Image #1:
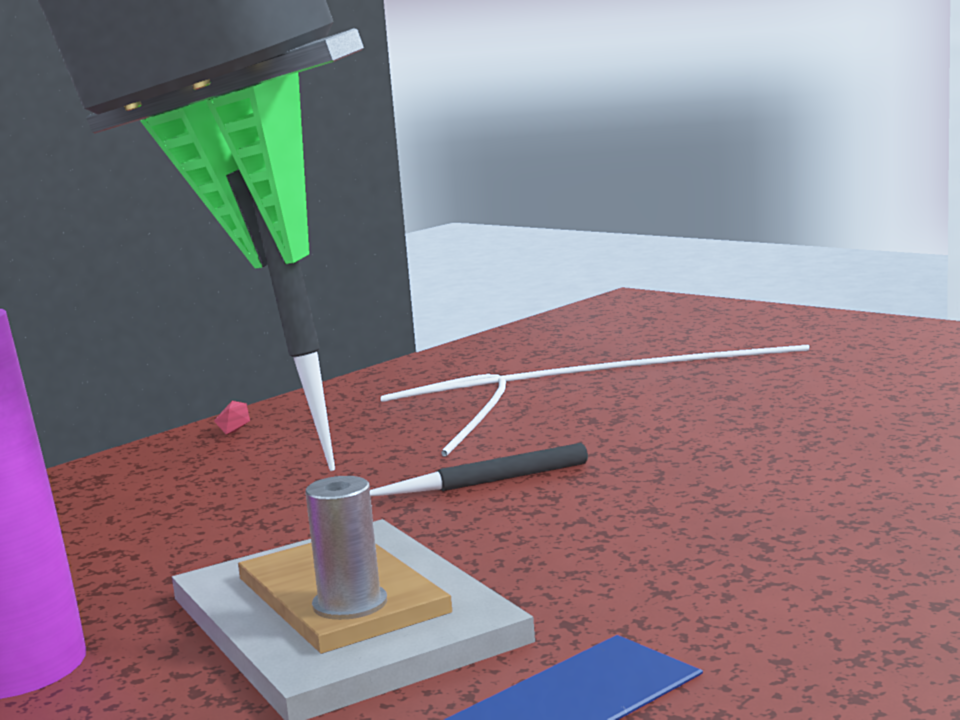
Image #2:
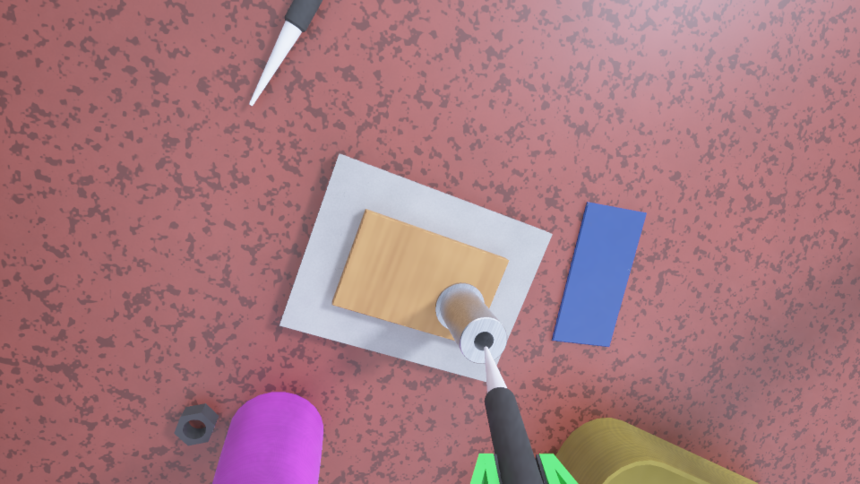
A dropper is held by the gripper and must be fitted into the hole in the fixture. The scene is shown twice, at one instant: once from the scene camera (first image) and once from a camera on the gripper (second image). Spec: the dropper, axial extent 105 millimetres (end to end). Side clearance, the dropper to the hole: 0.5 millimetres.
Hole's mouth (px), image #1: (337,486)
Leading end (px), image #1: (332,469)
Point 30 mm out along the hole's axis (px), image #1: (327,395)
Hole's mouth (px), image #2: (483,341)
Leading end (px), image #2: (486,348)
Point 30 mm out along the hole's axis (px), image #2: (509,377)
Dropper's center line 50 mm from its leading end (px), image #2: (505,422)
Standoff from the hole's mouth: 5.5 mm
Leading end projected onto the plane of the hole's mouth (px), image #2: (481,342)
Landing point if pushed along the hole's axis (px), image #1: (334,486)
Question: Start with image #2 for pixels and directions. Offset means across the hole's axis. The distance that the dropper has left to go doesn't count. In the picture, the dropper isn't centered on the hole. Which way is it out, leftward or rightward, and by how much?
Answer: Leftward, 0.8 mm
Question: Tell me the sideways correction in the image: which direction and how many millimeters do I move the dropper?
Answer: Right, 0.8 mm
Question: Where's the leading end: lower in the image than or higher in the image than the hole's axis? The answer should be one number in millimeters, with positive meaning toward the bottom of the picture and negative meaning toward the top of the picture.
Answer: 0.5
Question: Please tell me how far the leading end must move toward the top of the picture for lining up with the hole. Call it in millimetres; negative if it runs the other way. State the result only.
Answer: 0.5
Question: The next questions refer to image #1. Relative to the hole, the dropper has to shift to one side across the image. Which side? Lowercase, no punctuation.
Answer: right
